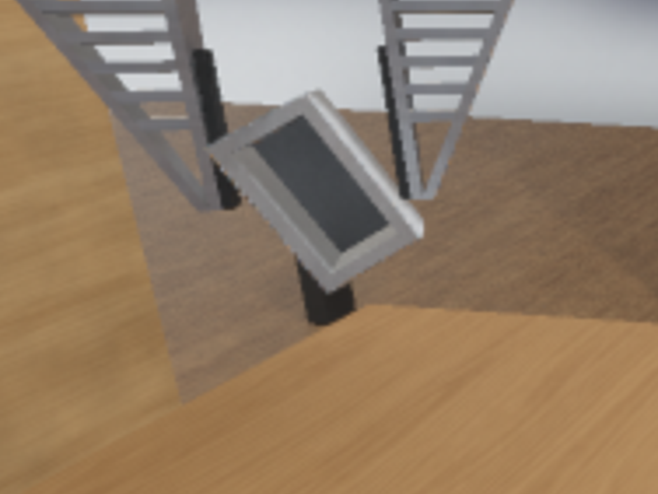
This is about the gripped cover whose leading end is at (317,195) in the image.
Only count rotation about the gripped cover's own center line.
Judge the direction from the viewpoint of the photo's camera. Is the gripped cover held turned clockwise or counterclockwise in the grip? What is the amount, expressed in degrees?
counterclockwise, 28 deg

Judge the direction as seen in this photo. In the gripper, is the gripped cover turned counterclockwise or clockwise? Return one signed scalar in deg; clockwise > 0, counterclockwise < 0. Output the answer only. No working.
-28
